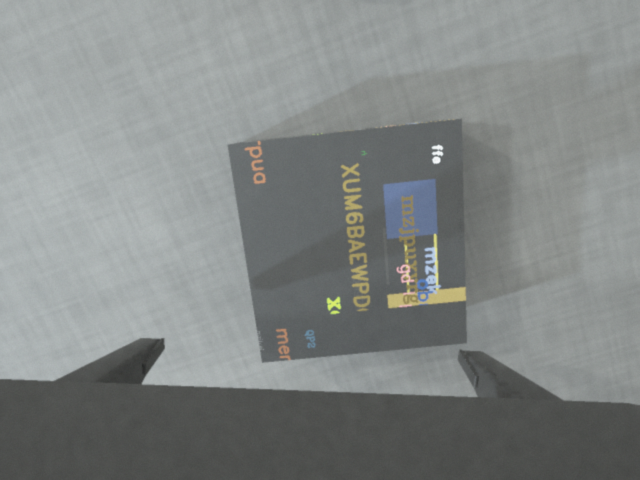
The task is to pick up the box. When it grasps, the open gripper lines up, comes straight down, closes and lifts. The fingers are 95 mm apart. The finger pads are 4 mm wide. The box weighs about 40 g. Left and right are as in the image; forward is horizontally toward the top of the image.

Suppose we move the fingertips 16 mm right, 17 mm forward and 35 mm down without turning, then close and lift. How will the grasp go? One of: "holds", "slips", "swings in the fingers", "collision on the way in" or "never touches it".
holds
